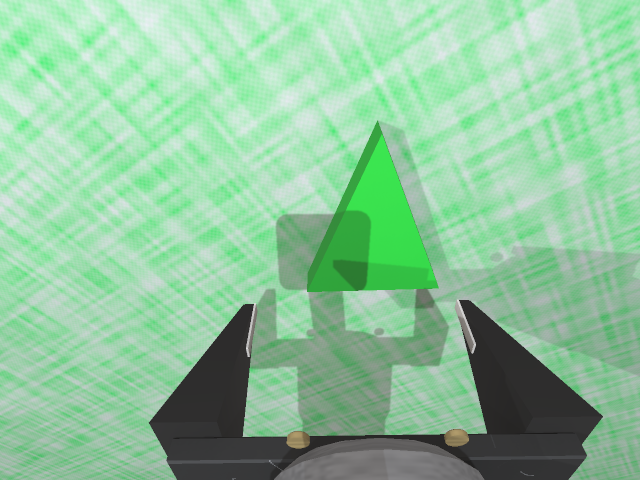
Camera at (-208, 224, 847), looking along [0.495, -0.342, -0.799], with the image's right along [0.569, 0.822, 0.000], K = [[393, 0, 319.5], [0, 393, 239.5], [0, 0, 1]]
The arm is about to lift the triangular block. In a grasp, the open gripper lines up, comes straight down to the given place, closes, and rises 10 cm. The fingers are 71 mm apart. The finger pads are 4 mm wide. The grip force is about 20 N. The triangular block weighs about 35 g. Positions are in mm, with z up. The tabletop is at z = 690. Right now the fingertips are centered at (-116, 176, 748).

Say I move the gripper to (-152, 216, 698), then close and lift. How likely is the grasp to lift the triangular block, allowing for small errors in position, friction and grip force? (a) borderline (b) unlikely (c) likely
b

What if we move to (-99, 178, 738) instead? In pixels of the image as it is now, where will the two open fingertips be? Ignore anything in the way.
(293, 309) and (471, 306)

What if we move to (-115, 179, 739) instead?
(269, 286) and (459, 283)

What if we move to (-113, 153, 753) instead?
(214, 345) and (405, 341)

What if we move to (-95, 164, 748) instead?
(267, 349) and (447, 346)
